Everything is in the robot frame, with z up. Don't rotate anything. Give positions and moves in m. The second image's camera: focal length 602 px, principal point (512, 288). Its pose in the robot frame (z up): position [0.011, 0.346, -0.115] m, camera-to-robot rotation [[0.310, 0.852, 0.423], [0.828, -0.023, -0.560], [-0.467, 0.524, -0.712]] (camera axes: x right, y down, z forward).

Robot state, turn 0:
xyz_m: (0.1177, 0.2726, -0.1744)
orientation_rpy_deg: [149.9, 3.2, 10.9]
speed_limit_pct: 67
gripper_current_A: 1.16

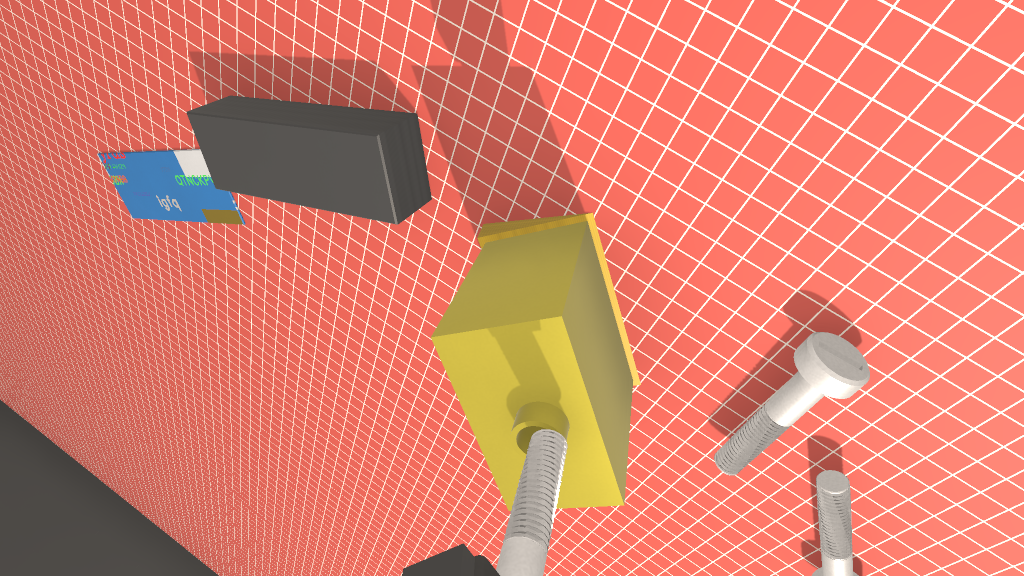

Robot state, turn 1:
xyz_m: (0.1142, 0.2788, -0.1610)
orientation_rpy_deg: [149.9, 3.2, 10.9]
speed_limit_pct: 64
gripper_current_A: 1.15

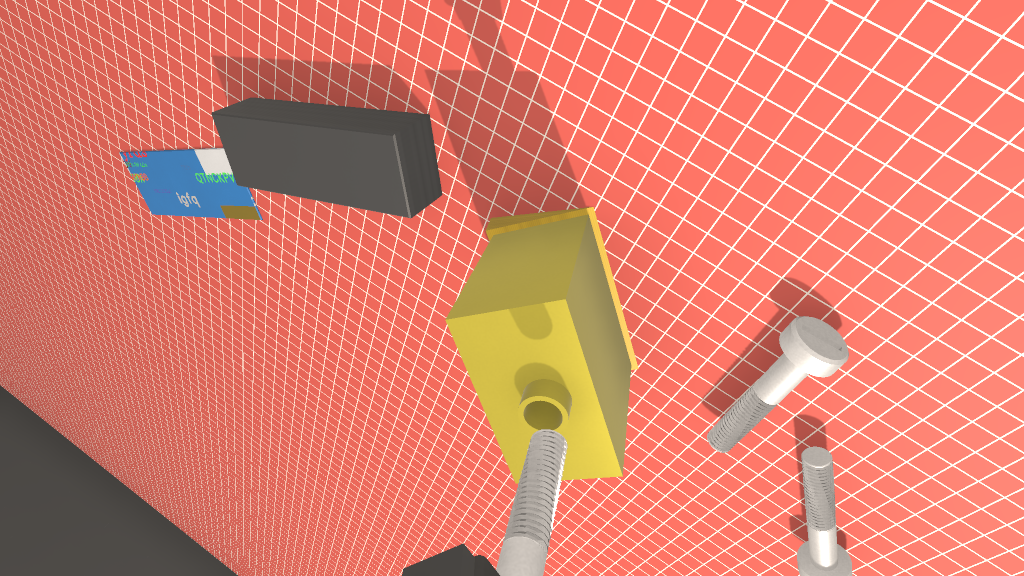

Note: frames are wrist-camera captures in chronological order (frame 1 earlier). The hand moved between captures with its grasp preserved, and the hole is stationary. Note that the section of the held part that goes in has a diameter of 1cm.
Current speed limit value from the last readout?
64%

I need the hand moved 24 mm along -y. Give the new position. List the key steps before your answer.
Now at (0.1142, 0.2788, -0.1610)
Move by (0.0000, -0.0240, 0.0000)
x: 0.1142 + 0.0000 = 0.1142
y: 0.2788 - 0.0240 = 0.2548
z: -0.1610 + 0.0000 = -0.1610
=> (0.1142, 0.2548, -0.1610)

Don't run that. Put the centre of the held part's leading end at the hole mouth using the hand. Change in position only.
(0.0053, -0.0110, -0.0146)

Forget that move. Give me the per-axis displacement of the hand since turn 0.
(-0.0035, 0.0062, 0.0134)
